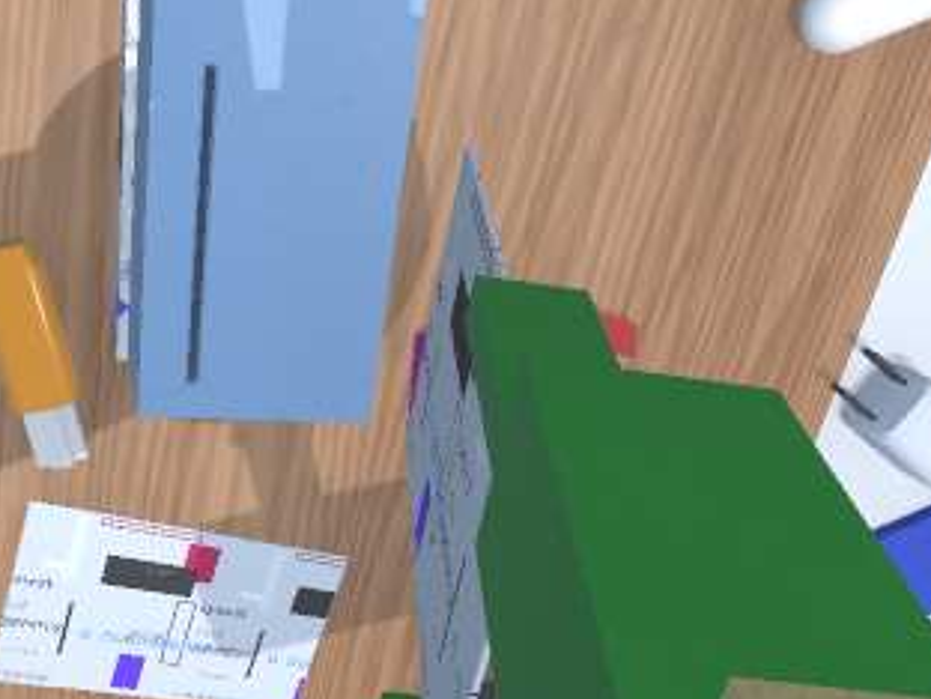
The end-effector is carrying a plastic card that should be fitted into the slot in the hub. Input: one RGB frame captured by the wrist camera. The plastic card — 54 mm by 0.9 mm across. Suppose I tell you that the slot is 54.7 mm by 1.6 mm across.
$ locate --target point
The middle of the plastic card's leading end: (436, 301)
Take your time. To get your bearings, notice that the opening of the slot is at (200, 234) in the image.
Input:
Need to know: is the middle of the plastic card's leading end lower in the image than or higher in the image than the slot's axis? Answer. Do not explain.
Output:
Lower

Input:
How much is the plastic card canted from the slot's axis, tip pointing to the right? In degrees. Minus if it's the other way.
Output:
+14.2

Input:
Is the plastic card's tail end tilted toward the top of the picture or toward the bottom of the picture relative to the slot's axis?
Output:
Down

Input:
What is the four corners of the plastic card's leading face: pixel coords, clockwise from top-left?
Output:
(463, 150), (469, 151), (412, 429), (407, 429)

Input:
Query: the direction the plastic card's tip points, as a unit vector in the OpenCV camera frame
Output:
[-0.01, -0.57, 0.82]

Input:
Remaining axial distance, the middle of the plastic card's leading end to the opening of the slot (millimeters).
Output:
Hard to tell from nearly end-on: probably 8 to 28 mm. A side view would settle it.

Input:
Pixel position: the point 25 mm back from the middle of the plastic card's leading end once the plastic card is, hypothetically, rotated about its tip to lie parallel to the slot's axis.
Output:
(487, 347)

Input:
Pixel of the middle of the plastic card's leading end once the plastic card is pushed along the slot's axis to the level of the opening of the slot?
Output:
(402, 271)

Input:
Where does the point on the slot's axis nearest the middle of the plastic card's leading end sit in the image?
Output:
(214, 262)
